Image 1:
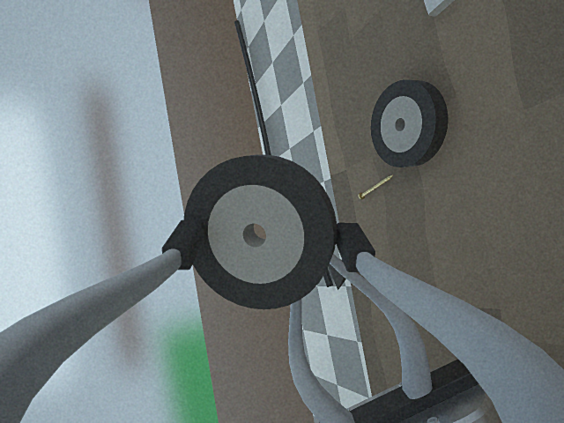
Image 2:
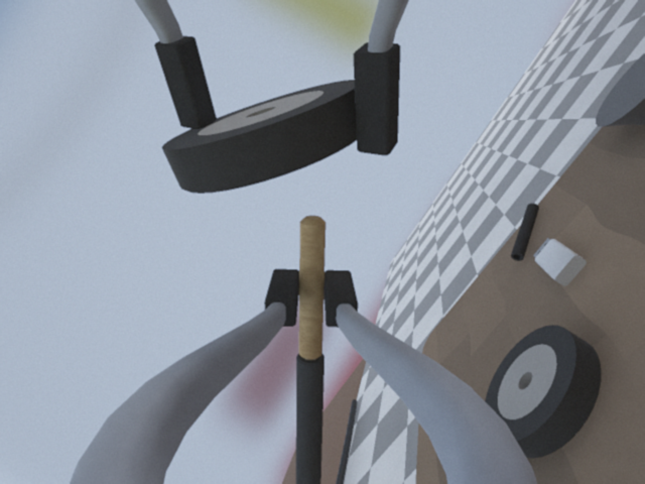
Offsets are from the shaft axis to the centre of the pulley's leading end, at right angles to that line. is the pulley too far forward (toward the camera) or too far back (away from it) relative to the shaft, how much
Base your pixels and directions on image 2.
too far back, 1.9 mm

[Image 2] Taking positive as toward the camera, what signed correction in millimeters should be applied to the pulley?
+1.9 mm

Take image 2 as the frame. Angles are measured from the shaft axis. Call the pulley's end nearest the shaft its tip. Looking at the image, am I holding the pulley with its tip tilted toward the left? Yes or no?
No

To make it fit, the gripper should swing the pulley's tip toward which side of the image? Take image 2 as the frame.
Left

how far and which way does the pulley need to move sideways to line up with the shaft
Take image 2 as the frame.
11.4 mm right

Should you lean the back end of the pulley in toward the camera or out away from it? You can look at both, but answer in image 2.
away
